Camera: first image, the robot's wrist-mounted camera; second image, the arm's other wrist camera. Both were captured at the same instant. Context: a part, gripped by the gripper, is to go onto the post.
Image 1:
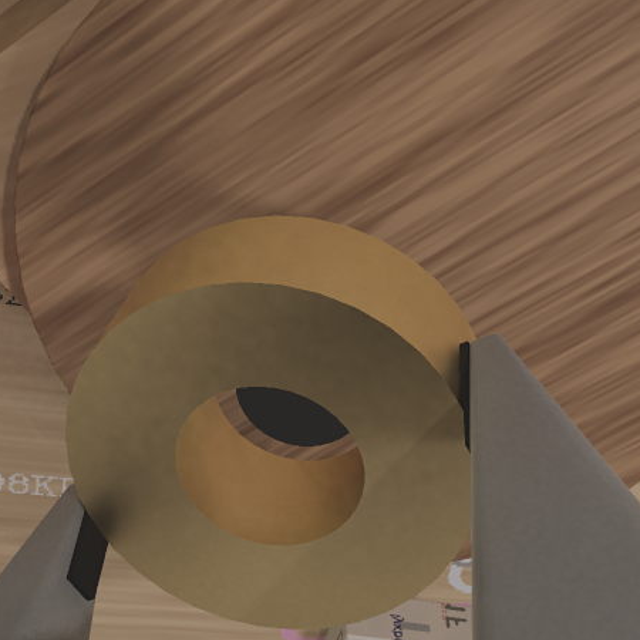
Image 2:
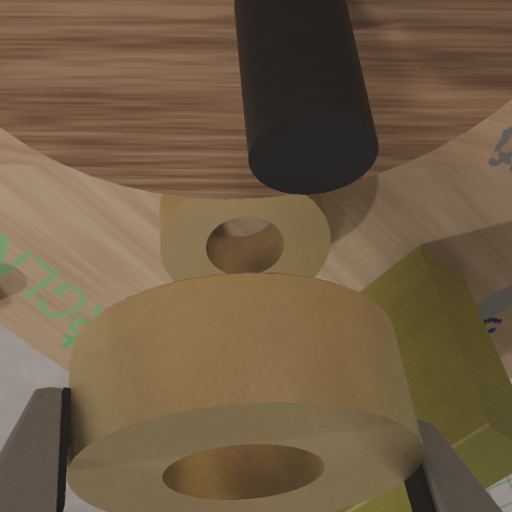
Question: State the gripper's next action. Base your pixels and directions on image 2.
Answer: Swing the part's rear end 2° to the left, pivoting on its leading end. Shift the part 1.68 cm to the right and 1.03 cm toward the viewer. Then guide it straight on.
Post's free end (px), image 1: (302, 390)
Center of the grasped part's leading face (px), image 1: (298, 388)
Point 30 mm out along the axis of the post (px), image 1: (271, 500)
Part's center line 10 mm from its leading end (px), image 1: (283, 430)
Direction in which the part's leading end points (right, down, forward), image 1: [0.12, -0.46, 0.88]
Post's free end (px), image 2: (312, 155)
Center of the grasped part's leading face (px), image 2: (230, 356)
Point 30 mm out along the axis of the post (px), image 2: (337, 311)
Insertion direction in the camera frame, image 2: [0.01, -0.76, 0.65]
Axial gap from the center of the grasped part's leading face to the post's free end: 3.07 cm
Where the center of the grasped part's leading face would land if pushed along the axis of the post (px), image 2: (220, 201)
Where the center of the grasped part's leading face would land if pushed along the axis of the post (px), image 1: (327, 285)
